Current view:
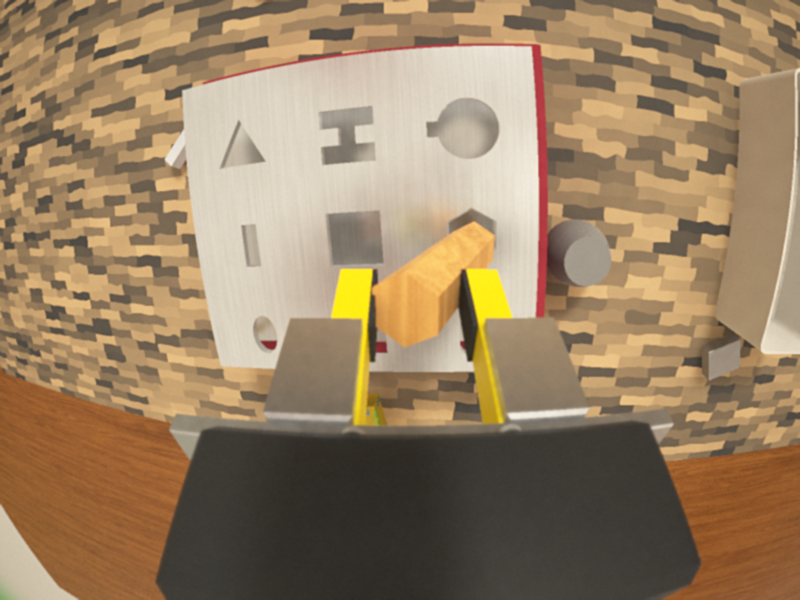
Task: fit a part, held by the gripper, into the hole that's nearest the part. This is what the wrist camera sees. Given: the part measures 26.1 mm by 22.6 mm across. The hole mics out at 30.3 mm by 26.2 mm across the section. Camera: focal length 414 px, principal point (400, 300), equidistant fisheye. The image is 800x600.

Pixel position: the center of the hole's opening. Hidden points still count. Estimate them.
(471, 235)
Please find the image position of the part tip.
(473, 245)
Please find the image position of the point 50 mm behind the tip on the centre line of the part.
(448, 269)
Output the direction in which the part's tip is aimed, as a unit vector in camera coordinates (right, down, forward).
[0.38, -0.33, 0.87]
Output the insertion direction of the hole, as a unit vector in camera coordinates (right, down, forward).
[0.12, -0.32, 0.94]
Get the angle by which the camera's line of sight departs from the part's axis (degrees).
17.4°
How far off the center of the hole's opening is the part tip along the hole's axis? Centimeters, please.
Can't tell exactly when looking along the axis: roughly 0.00 to 2.00 cm. A side view would settle it.
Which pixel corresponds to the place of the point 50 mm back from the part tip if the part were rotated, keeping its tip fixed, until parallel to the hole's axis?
(479, 267)
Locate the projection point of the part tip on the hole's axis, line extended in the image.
(473, 240)
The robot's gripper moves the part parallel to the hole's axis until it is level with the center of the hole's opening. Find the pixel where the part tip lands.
(472, 240)
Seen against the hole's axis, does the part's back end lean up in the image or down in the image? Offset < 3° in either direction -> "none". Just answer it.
none
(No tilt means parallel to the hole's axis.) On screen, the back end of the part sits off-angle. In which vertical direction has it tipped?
Down
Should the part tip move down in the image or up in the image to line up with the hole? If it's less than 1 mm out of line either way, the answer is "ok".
Up
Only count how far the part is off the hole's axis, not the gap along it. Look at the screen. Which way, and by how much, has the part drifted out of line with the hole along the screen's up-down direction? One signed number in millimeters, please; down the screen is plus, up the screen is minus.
+2.8 mm
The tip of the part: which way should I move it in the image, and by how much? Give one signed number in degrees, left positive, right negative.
15.3°
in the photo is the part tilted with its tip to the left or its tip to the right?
right
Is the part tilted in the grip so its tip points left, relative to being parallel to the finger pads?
No
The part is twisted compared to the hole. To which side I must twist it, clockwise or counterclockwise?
Counterclockwise
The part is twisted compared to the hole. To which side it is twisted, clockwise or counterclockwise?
Clockwise
